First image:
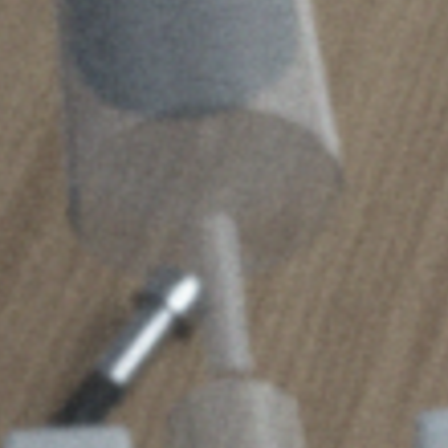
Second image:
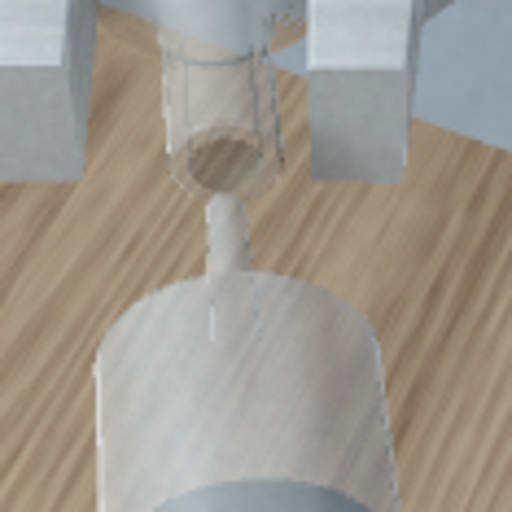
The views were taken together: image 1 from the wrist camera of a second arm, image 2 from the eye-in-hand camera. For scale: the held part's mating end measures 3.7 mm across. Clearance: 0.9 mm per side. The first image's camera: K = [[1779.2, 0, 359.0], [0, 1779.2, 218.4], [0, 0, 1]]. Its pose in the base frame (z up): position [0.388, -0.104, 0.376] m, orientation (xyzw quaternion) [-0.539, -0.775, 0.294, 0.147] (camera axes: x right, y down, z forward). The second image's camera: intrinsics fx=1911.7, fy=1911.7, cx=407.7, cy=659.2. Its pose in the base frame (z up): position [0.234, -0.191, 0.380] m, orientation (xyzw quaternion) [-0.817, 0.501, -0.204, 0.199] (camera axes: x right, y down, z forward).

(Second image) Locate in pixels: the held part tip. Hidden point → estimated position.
(225, 207)
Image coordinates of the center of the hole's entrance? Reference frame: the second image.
(226, 165)
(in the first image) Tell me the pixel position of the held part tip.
(230, 380)
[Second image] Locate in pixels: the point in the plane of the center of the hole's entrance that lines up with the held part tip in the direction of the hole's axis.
(222, 175)
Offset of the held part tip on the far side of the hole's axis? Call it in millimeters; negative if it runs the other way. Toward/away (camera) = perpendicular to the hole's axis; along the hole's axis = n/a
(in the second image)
1.0
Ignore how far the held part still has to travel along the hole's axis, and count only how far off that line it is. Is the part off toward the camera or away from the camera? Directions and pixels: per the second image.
away from the camera
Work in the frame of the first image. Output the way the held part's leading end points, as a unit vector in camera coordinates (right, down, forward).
[0.15, 0.77, -0.62]
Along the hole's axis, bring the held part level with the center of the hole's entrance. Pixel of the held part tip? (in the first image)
(236, 422)
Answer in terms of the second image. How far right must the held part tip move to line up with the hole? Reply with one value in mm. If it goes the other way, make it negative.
0.3
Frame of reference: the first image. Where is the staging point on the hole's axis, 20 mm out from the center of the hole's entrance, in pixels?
(201, 190)
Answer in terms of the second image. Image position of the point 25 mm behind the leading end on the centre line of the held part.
(246, 465)
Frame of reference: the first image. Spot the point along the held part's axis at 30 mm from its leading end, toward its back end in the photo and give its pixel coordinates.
(189, 70)
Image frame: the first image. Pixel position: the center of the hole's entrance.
(230, 414)
